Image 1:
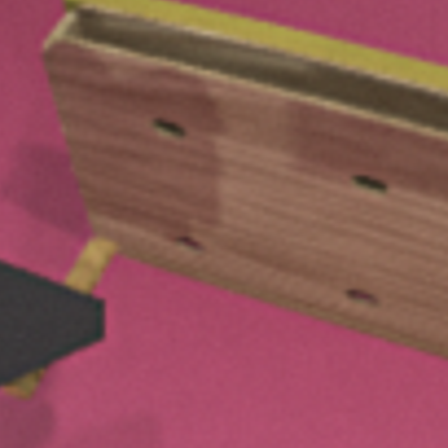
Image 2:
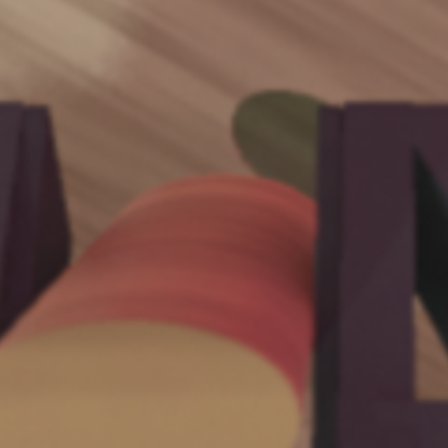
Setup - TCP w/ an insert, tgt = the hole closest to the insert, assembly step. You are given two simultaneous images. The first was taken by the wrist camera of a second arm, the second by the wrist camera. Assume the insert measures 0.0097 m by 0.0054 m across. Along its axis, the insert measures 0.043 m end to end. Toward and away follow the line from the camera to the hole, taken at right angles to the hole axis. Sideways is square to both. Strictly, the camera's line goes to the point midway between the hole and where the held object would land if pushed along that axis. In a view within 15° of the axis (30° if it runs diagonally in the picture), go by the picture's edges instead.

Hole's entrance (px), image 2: (311, 152)
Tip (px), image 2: (221, 233)
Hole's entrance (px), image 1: (168, 129)
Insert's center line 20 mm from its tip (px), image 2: (188, 297)
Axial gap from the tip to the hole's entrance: 41.6 mm
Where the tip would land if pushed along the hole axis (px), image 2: (263, 153)
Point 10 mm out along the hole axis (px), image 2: (306, 167)
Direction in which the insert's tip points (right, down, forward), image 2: [0.00, 0.03, 1.00]
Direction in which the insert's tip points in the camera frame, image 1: [0.36, -0.75, 0.55]
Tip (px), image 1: (102, 246)

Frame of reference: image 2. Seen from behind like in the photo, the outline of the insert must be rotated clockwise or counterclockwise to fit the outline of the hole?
clockwise

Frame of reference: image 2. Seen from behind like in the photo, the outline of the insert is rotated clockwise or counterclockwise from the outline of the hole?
counterclockwise

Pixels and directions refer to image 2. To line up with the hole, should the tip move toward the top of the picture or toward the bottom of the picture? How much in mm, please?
0.0 mm
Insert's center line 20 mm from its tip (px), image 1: (63, 311)
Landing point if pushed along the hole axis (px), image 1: (175, 127)
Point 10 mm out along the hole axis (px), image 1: (151, 155)

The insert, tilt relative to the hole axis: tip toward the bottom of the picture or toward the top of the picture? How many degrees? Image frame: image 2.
0 degrees
